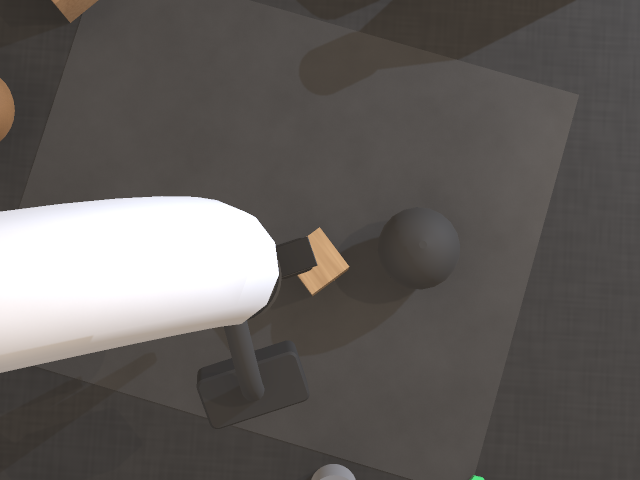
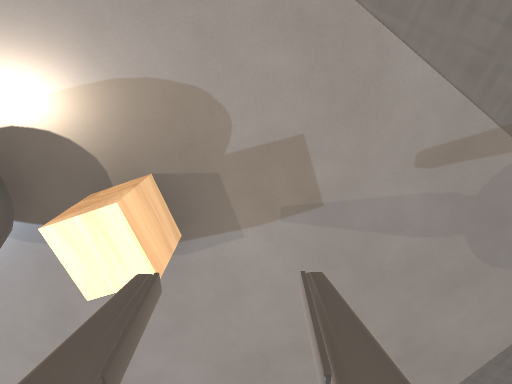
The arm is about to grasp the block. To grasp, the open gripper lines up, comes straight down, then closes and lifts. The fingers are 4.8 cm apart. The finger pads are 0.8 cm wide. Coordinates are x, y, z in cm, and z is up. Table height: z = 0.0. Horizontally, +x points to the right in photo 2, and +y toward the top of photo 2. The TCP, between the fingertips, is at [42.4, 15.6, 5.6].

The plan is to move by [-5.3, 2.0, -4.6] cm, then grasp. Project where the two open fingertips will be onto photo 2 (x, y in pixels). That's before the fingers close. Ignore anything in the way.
[74, 184] and [175, 182]

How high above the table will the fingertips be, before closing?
1.1 cm

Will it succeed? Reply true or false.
false
